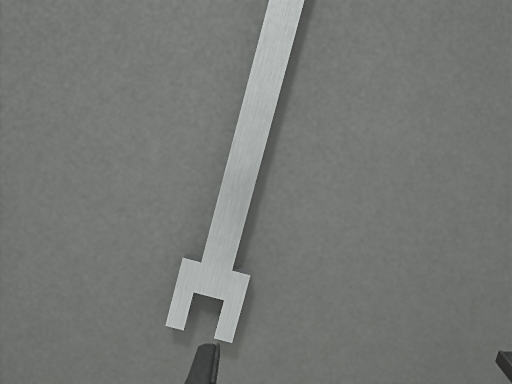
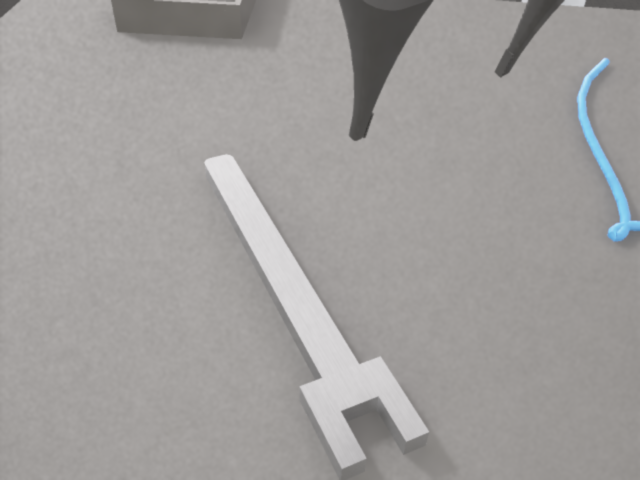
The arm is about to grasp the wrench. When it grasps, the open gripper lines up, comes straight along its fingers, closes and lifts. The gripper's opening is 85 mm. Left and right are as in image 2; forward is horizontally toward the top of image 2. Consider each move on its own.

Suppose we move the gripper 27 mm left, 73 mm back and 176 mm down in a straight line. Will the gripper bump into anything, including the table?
Yes.

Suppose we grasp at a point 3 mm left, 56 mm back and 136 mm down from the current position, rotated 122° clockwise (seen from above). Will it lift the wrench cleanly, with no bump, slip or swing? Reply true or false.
false

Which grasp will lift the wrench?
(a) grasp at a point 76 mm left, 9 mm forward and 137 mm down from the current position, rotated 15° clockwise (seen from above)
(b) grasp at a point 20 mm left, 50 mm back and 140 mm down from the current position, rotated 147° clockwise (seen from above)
(a)

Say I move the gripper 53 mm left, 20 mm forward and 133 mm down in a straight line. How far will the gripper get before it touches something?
All the way

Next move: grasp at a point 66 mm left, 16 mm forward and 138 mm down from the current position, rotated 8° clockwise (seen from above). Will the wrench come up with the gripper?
Yes.

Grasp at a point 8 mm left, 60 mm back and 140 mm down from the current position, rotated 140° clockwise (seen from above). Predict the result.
It swings in the fingers, since they grip too far from its center of mass.

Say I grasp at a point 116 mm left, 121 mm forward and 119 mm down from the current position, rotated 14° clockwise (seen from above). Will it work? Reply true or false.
false
